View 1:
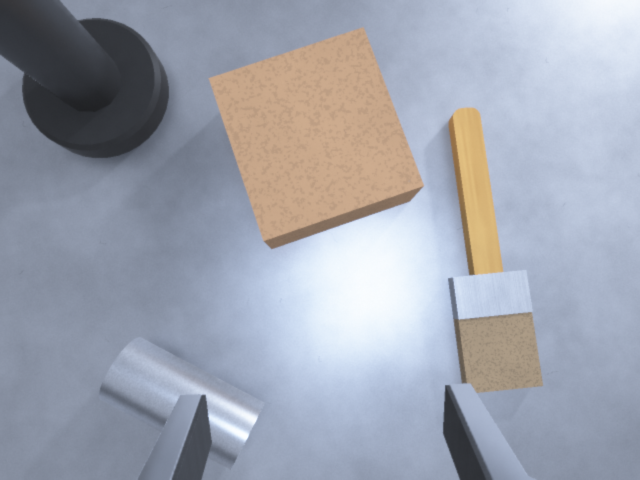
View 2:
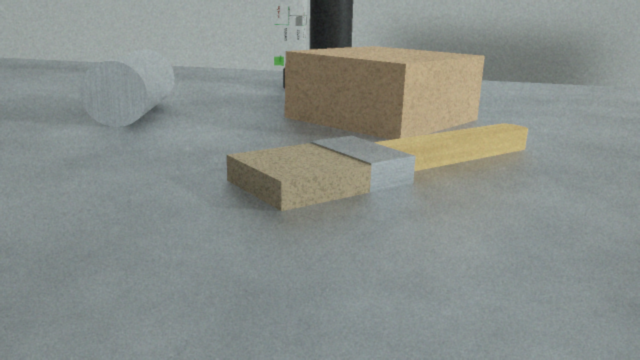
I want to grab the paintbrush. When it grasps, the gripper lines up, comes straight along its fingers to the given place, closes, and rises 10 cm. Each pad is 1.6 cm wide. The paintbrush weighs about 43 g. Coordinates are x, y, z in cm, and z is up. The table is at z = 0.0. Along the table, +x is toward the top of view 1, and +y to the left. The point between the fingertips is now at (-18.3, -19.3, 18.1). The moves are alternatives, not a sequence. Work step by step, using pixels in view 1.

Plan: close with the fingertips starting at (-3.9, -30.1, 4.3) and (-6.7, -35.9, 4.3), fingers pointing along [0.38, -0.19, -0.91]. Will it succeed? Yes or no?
Open fingertips: (508, 105) and (610, 152)
Their height above the table: 4.3 cm
Way in: clear.
Between the pads: nothing. They close 6.6 cm to the side of it.
Answer: No

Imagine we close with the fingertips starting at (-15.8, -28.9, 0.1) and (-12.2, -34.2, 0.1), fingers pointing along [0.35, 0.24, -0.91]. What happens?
Open fingertips: (473, 308) and (552, 253)
Their height above the table: 0.1 cm
Way in: a finger hits the paintbrush at (482, 333).
Answer: A finger hits the paintbrush on the way in.

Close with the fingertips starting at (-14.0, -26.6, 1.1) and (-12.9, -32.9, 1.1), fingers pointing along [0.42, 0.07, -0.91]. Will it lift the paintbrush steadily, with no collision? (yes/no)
Open fingertips: (440, 280) and (540, 263)
Their height above the table: 1.1 cm
Way in: clear.
The fingers overlap it by 0.6 cm from their tips.
Width at the pads: 4.6 cm
Once gripped, the pads press on it head-on.
Weight: about 43 g
Center of mass: (486, 273)
The pads can hold that.
Answer: yes

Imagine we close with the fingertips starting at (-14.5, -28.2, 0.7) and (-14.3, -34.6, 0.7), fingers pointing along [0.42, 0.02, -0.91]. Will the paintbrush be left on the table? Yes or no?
Open fingertips: (464, 289) and (565, 285)
Their height above the table: 0.7 cm
Way in: a finger hits the paintbrush at (457, 306).
Answer: Yes

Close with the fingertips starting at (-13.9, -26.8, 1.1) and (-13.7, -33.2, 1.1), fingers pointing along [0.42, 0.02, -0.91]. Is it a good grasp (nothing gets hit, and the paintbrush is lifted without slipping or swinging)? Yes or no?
Open fingertips: (442, 279) and (544, 275)
Their height above the table: 1.1 cm
Way in: clear.
The fingers overlap it by 0.6 cm from their tips.
Width at the pads: 4.6 cm
Once gripped, the pads press on it head-on.
Weight: about 43 g
Center of mass: (486, 273)
The pads can hold that.
Answer: Yes
